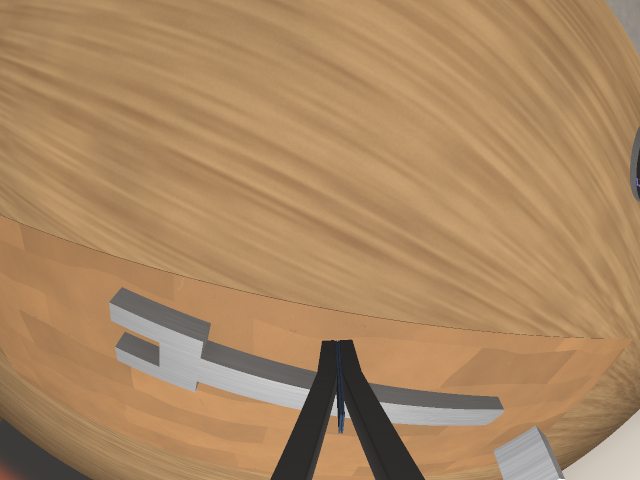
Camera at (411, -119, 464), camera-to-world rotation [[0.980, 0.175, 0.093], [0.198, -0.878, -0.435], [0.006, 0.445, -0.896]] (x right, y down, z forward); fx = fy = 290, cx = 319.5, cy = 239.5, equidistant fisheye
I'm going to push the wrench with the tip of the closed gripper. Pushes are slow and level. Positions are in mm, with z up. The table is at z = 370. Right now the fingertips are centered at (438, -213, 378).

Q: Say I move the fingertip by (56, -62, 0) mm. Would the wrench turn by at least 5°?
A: Yes.
